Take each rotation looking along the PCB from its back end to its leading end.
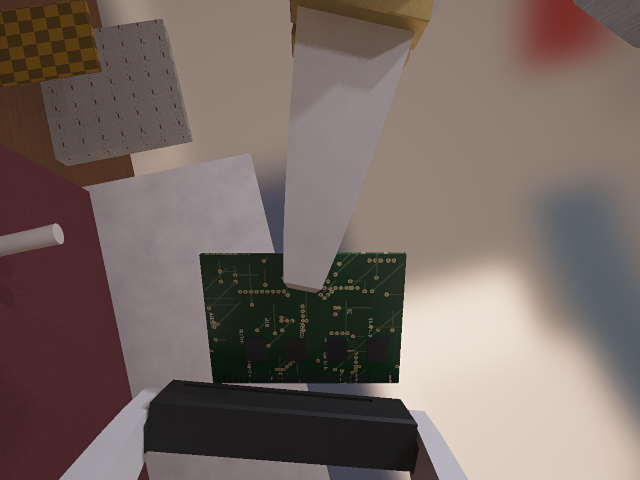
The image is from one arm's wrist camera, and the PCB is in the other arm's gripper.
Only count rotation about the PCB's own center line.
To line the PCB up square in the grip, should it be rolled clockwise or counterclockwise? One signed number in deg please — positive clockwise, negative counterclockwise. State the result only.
-3

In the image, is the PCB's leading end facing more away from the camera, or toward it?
away
